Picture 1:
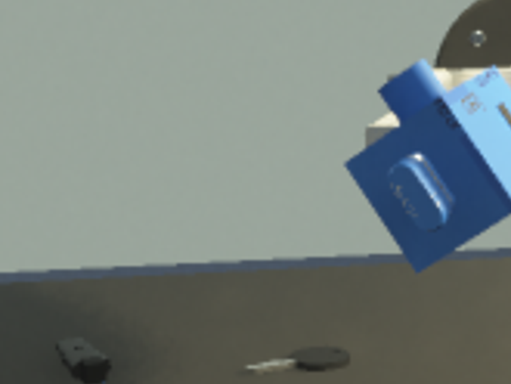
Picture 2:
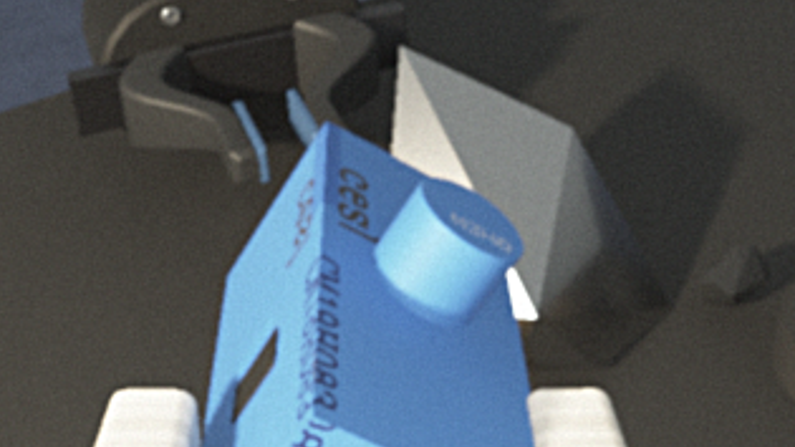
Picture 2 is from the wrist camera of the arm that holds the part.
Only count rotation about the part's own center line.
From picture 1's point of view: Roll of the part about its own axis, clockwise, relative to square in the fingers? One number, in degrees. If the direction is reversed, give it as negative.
-31
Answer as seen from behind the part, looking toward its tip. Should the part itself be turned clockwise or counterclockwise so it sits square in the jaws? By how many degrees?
31° counterclockwise
